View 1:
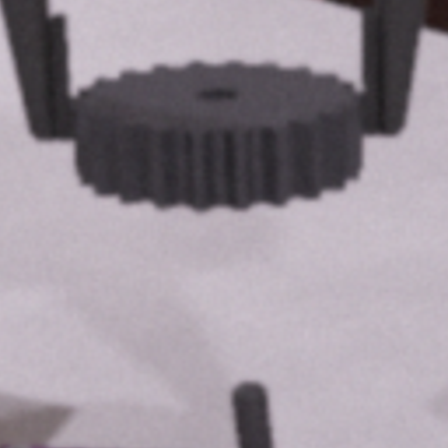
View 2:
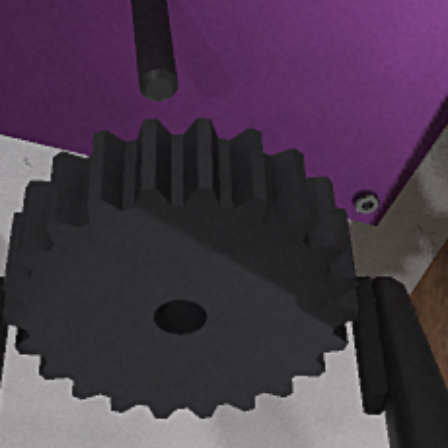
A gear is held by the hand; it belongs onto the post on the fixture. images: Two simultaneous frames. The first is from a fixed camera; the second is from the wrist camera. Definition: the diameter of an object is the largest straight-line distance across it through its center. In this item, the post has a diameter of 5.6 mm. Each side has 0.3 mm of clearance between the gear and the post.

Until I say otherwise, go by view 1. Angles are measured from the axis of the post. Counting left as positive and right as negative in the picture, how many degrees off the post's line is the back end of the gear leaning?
-4.9°
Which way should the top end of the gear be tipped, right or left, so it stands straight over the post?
It should be tipped left.
